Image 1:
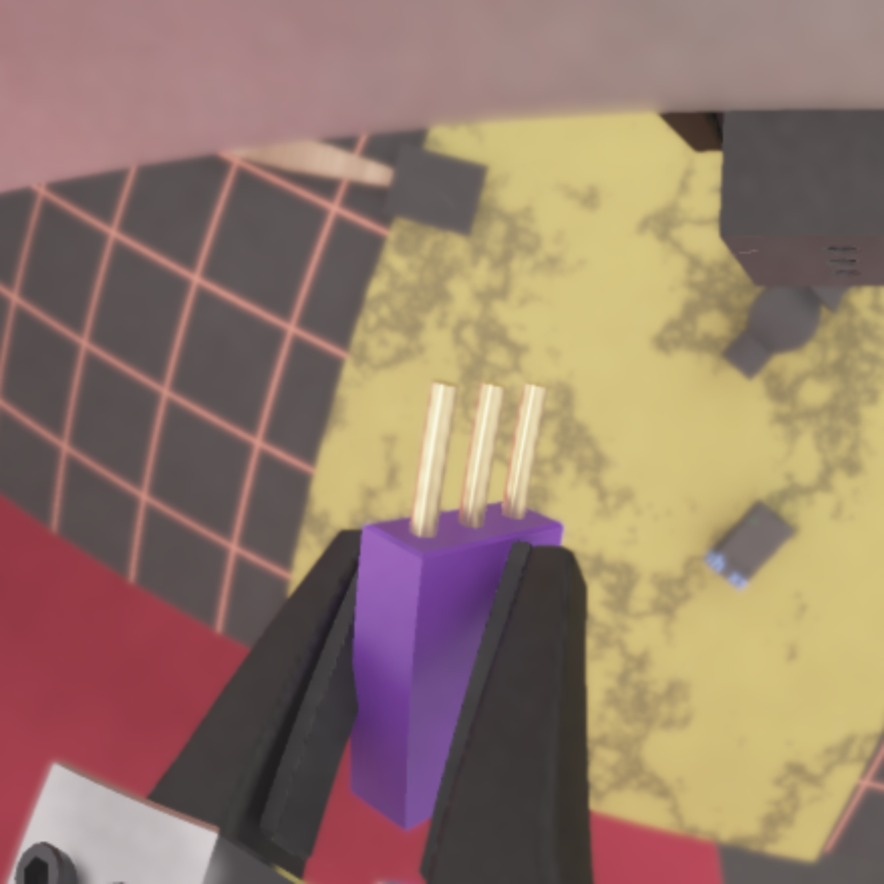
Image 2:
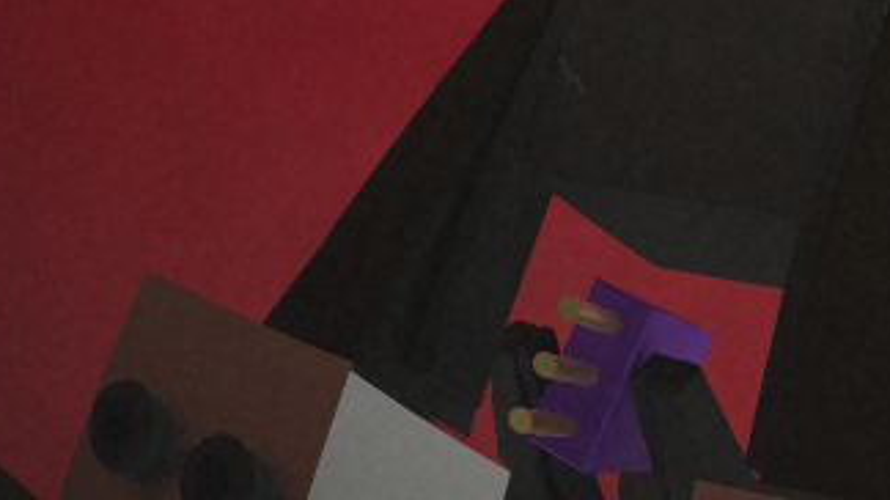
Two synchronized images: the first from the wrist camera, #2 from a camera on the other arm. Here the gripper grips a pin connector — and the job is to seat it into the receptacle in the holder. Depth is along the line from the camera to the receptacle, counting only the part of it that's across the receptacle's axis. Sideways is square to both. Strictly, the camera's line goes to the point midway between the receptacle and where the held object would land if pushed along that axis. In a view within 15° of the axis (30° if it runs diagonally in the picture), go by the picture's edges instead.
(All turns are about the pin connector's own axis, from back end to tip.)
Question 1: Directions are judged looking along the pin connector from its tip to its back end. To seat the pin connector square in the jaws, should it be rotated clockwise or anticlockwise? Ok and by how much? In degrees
anticlockwise, 16 degrees

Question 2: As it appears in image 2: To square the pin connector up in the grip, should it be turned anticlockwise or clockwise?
anticlockwise

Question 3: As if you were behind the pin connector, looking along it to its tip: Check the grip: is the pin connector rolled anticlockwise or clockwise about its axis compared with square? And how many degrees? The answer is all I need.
anticlockwise, 16 degrees

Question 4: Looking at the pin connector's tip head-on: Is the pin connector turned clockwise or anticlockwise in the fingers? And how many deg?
clockwise, 16 degrees
